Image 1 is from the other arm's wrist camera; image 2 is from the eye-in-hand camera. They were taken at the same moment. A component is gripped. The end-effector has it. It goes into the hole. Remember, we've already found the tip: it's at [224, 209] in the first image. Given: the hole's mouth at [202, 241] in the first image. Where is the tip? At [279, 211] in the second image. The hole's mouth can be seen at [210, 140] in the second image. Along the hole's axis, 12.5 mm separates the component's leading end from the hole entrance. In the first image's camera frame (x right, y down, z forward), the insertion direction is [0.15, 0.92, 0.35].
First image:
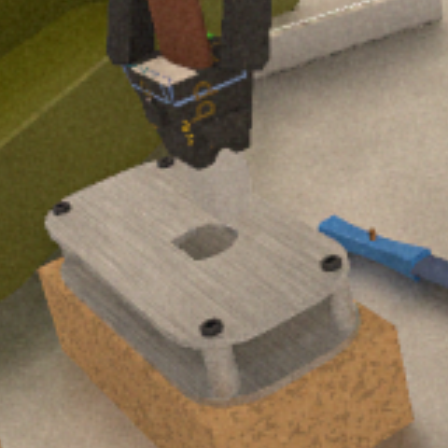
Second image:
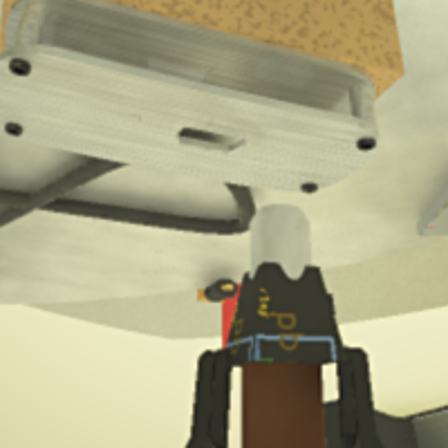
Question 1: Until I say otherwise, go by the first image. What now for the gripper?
Move the component 5 mm to the left and 14 mm further from the camera. Then slide it straight in.
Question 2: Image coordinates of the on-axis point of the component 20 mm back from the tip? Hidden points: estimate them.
[199, 110]
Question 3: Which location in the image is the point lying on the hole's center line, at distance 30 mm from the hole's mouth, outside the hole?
[167, 102]
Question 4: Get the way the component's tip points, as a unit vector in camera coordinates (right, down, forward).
[0.15, 0.92, 0.35]
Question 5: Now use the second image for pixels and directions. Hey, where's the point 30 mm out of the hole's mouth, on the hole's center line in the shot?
[204, 290]
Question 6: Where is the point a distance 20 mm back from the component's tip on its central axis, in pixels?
[281, 311]
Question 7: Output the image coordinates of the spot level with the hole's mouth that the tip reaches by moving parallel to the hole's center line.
[278, 154]
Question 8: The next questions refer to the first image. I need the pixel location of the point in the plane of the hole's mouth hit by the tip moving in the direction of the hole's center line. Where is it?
[238, 268]
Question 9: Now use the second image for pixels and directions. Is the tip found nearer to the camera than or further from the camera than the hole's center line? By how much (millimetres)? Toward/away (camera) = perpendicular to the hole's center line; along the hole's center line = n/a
6 mm further
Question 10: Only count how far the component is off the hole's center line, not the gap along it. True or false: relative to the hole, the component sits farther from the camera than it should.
True
